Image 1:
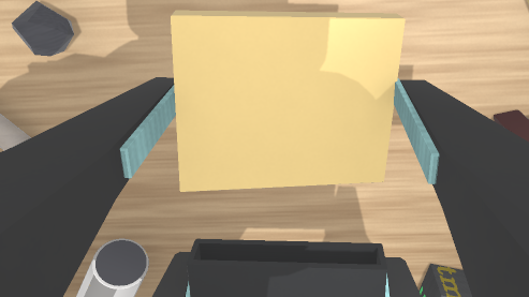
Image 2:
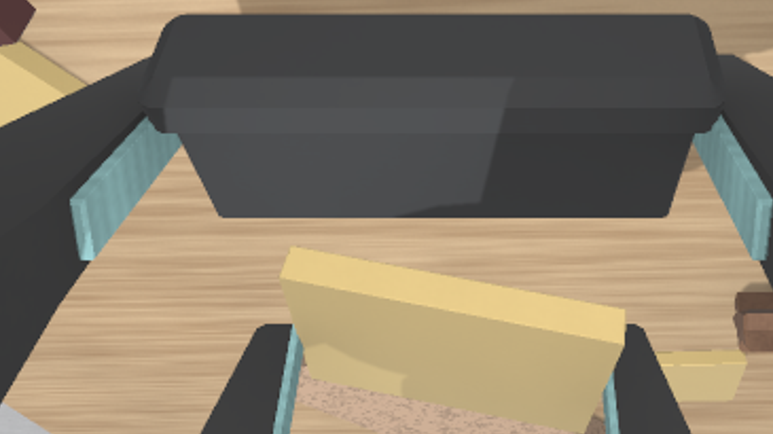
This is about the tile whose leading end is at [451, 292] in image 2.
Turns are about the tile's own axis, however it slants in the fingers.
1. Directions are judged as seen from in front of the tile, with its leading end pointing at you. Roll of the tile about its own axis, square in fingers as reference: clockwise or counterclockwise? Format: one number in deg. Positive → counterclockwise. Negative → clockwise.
-10

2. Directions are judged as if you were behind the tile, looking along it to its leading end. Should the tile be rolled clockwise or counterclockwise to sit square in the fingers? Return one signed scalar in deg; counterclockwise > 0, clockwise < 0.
-10

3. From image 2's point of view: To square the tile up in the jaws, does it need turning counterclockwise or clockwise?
Counterclockwise

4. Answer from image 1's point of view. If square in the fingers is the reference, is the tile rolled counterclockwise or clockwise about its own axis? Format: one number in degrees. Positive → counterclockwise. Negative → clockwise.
10

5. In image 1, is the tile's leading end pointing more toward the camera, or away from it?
Away
